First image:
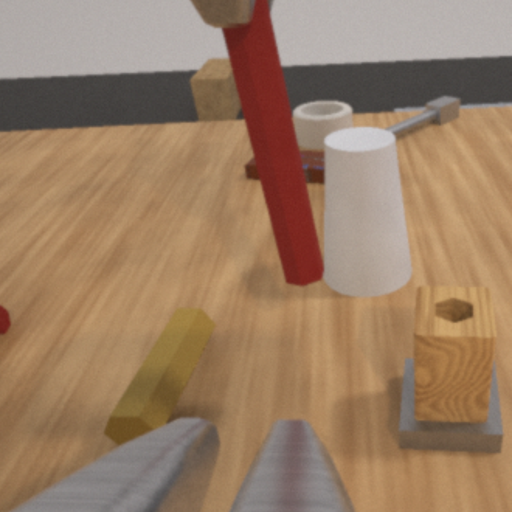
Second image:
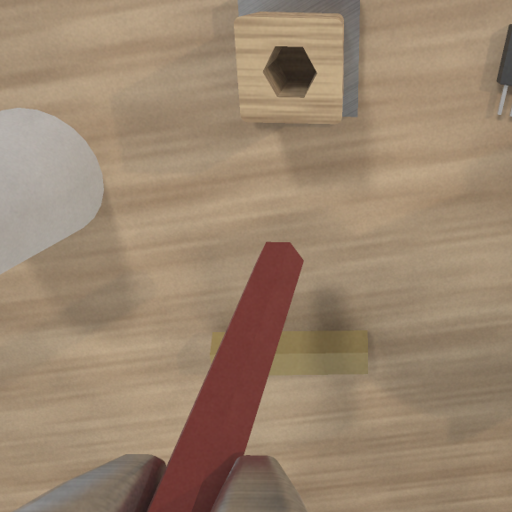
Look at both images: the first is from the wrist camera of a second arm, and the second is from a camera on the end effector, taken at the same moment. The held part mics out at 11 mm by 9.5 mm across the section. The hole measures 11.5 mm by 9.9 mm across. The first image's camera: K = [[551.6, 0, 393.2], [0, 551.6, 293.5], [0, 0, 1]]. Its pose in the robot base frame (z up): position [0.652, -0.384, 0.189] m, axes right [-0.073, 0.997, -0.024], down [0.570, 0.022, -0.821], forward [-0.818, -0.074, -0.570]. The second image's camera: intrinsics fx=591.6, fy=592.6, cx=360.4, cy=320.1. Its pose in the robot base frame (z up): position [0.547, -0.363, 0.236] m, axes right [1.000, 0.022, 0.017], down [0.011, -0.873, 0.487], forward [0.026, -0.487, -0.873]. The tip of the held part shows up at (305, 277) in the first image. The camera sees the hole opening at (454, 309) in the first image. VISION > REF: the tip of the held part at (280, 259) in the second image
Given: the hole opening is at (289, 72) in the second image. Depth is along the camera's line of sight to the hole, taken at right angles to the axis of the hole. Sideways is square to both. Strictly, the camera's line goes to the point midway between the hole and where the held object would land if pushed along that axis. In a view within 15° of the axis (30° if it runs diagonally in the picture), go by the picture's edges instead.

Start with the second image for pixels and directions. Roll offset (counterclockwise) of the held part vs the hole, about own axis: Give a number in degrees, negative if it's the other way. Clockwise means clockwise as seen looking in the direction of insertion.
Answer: 2.9
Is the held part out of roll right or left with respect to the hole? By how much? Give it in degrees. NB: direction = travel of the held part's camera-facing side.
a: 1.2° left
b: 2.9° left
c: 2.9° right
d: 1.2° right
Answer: b
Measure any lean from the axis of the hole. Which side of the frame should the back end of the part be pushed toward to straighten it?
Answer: Right
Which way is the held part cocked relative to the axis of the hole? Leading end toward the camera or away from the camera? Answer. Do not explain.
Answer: Toward
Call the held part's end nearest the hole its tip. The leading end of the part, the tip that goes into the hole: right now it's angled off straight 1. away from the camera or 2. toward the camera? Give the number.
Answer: 2
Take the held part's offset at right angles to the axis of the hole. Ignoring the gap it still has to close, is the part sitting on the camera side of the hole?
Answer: No
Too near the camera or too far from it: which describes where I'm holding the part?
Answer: Too far from it.
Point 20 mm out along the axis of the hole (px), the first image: (457, 243)
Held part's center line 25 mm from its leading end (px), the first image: (284, 186)
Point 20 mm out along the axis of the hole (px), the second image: (280, 86)
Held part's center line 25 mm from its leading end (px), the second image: (257, 322)
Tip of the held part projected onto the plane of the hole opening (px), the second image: (283, 247)
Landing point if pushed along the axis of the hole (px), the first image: (308, 300)
